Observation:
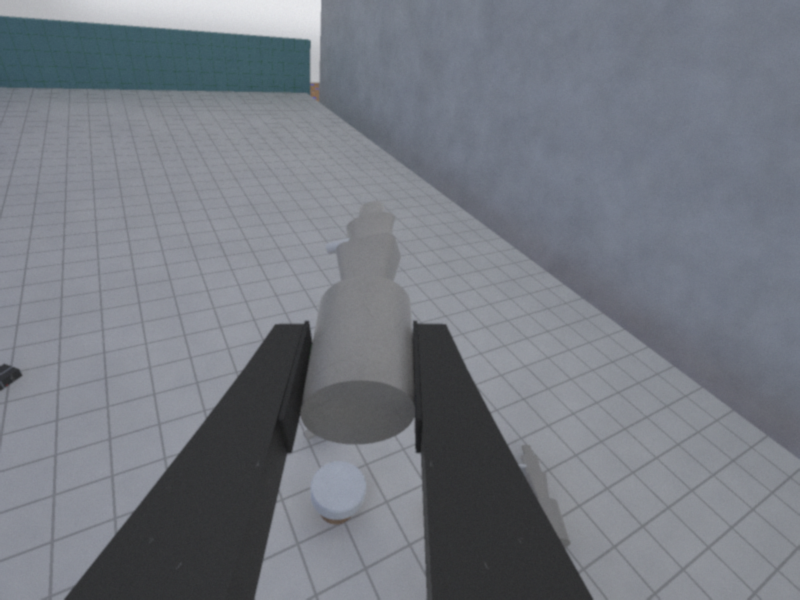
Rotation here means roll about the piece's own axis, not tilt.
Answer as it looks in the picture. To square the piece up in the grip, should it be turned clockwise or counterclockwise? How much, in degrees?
15° clockwise
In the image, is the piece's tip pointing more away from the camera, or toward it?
Away
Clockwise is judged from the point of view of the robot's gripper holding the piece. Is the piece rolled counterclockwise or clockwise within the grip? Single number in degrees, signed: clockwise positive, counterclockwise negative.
-15
